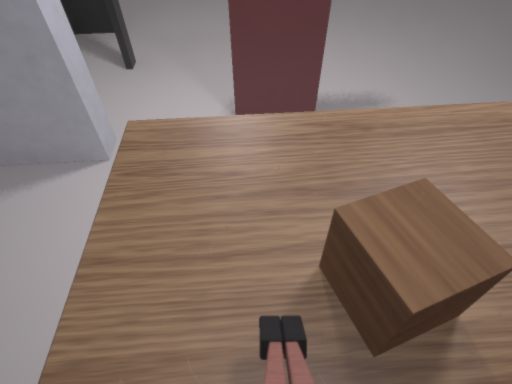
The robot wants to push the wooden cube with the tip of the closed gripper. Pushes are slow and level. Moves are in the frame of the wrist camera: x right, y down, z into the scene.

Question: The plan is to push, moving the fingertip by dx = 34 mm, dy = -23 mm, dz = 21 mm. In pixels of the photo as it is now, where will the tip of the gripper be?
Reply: (343, 263)

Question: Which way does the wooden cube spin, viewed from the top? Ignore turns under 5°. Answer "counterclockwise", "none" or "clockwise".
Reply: clockwise

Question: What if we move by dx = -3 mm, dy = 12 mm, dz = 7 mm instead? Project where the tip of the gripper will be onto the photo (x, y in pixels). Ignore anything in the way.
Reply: (273, 345)

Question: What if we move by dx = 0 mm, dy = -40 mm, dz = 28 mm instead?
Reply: (276, 228)

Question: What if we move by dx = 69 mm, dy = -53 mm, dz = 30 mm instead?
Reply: (402, 204)
